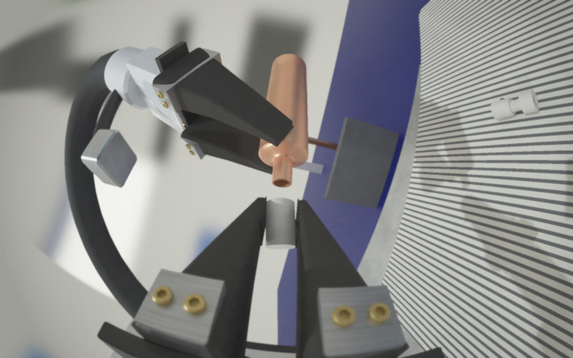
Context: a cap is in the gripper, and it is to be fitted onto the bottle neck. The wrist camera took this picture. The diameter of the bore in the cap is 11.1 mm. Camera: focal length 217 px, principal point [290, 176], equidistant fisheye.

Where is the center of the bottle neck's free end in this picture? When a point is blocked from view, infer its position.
[281, 183]
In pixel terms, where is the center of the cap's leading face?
[280, 203]
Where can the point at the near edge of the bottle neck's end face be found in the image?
[282, 178]
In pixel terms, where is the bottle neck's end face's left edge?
[271, 182]
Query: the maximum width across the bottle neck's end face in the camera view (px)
20
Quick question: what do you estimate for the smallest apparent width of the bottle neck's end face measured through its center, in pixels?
9
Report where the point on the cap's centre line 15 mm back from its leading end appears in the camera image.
[280, 231]
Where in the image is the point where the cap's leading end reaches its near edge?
[280, 197]
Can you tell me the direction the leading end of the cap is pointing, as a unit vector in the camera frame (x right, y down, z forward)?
[-0.03, -0.88, 0.47]
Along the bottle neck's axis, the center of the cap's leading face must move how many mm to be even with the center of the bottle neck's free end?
9.2 mm
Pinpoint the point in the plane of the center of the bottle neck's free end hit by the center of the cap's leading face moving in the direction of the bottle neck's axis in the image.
[281, 186]
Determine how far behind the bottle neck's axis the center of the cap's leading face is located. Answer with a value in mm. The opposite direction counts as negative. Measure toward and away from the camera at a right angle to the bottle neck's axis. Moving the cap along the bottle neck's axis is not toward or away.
3.8
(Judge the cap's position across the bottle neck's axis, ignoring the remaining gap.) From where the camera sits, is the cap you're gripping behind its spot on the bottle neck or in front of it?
Behind
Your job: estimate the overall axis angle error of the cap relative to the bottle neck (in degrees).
3
